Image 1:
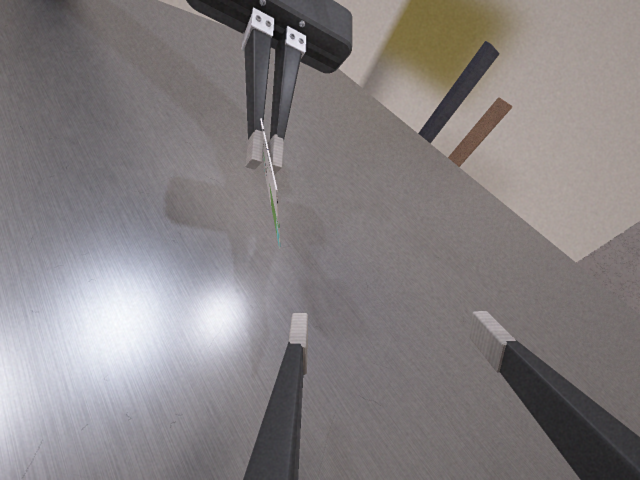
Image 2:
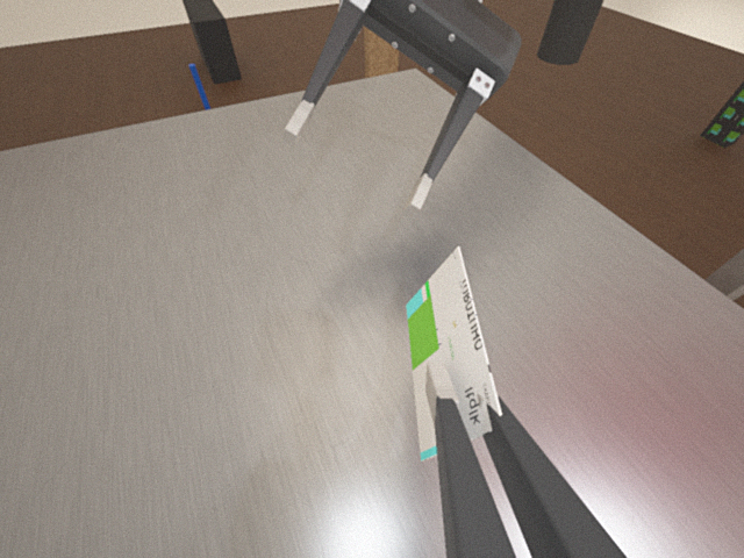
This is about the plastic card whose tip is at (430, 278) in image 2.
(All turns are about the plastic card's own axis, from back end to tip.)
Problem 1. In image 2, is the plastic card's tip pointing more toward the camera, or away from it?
away

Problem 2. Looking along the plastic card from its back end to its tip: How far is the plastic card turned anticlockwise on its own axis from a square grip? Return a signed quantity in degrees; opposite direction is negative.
-24
